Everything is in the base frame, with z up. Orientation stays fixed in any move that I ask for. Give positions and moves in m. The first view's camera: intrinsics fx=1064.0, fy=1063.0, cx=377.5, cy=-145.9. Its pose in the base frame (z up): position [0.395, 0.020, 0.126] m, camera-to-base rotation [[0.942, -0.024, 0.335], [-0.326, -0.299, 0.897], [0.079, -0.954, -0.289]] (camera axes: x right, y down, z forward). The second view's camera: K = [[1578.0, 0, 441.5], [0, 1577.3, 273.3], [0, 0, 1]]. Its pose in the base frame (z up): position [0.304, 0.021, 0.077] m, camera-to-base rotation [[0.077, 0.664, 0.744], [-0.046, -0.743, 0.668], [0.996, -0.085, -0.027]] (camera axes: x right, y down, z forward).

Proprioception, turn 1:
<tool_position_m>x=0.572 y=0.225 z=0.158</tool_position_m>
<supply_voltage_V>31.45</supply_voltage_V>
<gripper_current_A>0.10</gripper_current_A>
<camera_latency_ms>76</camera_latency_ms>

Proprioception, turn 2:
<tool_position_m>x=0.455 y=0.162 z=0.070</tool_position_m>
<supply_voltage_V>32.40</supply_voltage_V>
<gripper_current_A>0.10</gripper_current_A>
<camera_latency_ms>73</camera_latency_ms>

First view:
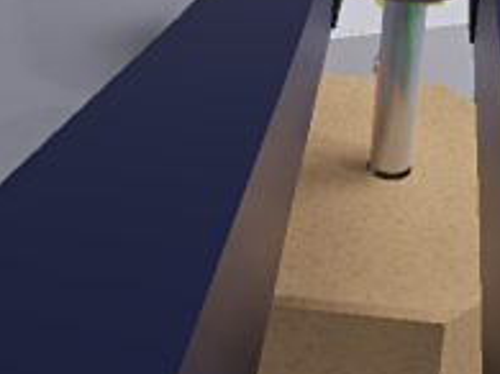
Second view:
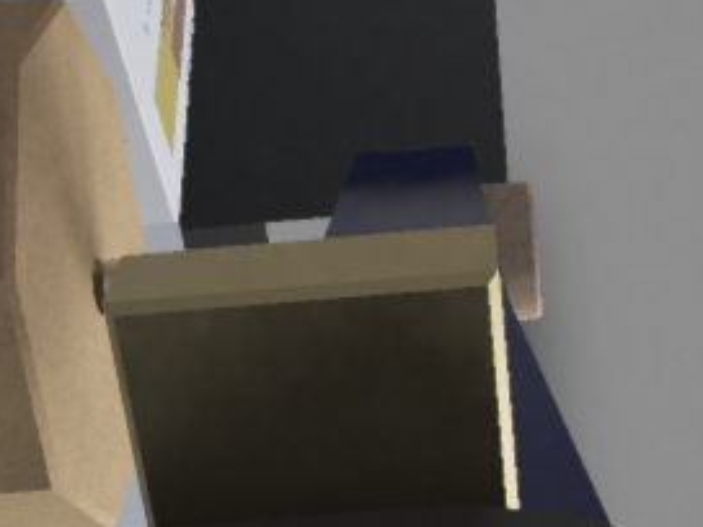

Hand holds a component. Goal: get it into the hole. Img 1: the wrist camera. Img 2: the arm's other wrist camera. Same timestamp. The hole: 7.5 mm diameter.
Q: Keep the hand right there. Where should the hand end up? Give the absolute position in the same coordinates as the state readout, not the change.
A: x=0.455 y=0.162 z=0.070
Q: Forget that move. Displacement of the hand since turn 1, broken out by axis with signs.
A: x=-0.117 y=-0.063 z=-0.088
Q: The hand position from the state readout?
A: x=0.455 y=0.162 z=0.070
